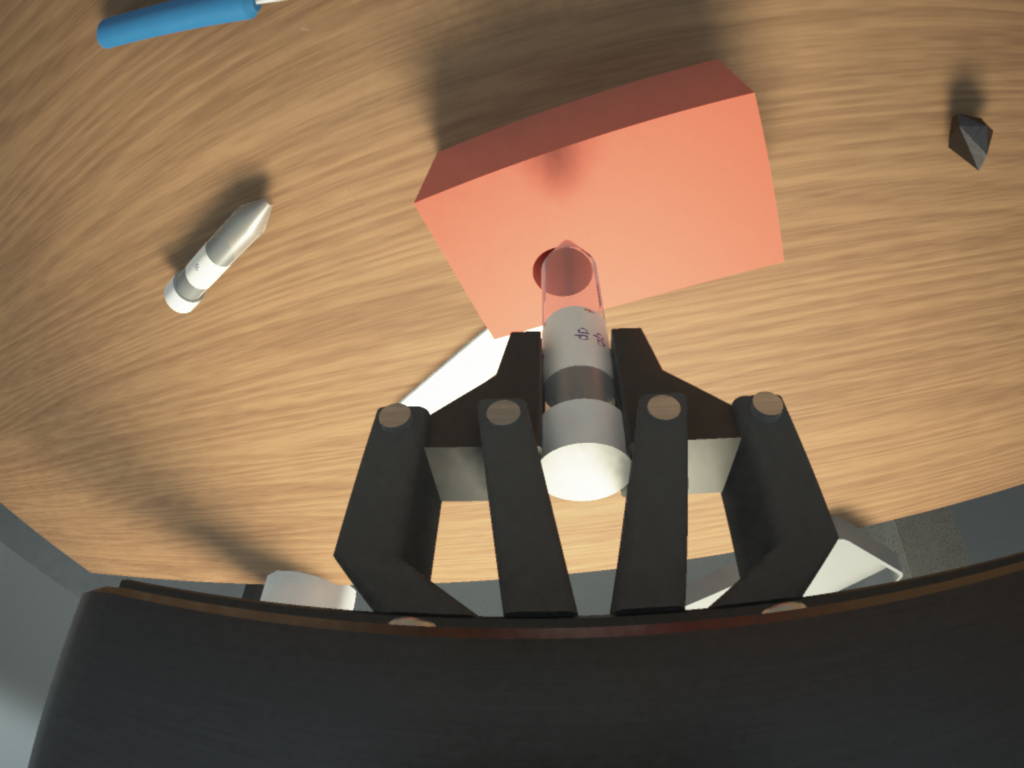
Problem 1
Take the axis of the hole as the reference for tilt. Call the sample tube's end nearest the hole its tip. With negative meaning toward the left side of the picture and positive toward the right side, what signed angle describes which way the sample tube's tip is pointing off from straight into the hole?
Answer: -2°
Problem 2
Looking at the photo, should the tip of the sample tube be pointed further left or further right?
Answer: It should be pointed further right.
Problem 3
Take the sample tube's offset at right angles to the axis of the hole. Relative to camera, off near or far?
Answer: Near
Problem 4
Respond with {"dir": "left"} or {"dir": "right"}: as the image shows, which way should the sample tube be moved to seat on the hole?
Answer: {"dir": "left"}
